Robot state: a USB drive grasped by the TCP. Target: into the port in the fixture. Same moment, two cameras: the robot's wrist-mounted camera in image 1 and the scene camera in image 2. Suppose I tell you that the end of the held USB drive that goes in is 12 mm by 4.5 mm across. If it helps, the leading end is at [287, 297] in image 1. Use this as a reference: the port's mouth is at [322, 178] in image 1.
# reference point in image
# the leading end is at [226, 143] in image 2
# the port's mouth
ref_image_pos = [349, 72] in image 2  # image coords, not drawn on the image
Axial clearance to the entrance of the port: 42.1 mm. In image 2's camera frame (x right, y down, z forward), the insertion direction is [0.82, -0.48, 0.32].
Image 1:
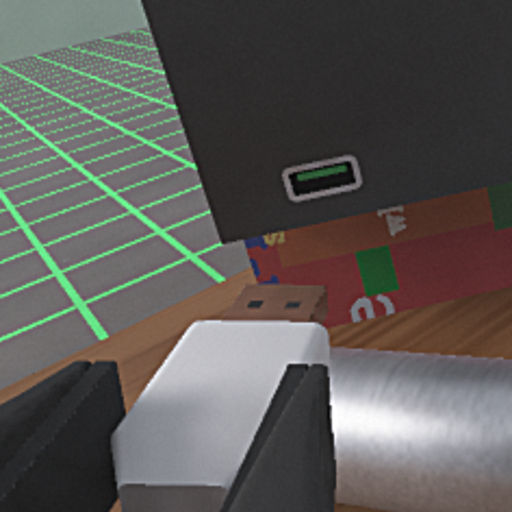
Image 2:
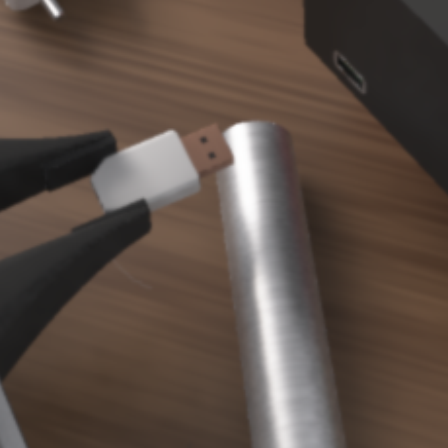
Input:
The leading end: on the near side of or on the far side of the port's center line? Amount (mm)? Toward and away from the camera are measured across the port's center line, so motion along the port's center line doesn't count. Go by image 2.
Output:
far side, 3 mm
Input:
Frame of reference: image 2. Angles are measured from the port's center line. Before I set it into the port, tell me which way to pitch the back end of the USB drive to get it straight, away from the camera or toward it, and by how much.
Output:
Toward the camera by 4°
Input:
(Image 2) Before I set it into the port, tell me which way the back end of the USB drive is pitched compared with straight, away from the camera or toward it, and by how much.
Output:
Away from the camera by 4°
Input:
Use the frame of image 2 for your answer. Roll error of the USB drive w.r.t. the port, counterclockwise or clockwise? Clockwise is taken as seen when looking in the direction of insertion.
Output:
clockwise
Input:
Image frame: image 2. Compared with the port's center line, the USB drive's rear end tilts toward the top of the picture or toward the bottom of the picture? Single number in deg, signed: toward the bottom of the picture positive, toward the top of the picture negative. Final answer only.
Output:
-8
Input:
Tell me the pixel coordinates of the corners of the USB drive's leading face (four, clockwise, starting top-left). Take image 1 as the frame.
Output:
[244, 283], [326, 284], [329, 311], [248, 310]
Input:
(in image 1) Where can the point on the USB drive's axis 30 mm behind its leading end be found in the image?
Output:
[210, 439]
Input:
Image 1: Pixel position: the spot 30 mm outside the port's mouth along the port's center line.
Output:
[305, 244]
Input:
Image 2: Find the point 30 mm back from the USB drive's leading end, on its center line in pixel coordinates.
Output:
[128, 184]
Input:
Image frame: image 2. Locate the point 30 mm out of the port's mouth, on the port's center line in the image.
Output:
[264, 122]
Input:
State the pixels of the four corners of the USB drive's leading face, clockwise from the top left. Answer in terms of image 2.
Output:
[217, 122], [235, 157], [235, 164], [216, 129]
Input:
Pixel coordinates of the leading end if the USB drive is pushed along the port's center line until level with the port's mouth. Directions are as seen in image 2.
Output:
[345, 72]
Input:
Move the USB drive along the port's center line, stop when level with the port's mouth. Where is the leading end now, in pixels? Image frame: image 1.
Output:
[315, 191]
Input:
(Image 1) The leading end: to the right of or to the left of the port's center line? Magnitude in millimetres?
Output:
left, 1 mm
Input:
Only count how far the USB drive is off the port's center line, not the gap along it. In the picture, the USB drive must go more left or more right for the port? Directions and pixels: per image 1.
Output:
More right
